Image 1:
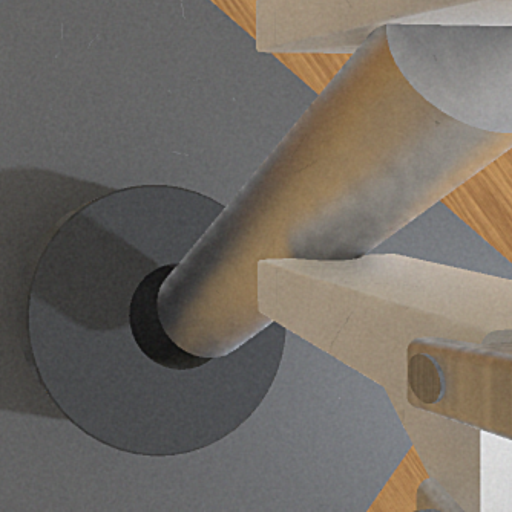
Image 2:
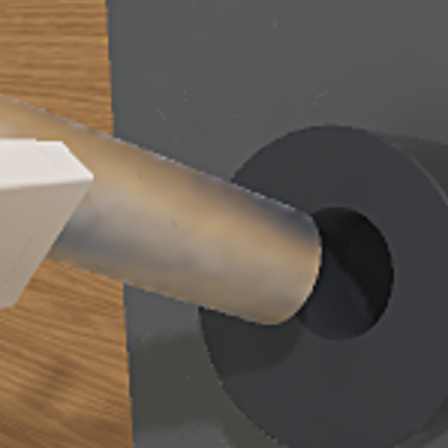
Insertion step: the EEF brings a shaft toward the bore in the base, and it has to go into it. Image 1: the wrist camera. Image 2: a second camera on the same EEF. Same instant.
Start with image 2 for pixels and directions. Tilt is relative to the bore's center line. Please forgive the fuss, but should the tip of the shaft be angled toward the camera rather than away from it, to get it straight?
No
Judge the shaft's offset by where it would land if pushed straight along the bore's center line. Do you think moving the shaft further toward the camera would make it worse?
No
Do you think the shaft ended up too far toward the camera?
No
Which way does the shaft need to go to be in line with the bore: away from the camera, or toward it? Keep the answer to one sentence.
It needs to go toward the camera.
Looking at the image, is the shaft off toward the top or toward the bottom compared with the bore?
It's off toward the top of the image.
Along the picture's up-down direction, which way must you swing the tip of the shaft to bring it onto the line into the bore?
Upward
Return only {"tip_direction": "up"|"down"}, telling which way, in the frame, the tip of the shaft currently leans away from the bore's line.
{"tip_direction": "down"}
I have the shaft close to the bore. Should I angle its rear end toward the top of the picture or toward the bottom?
Bottom
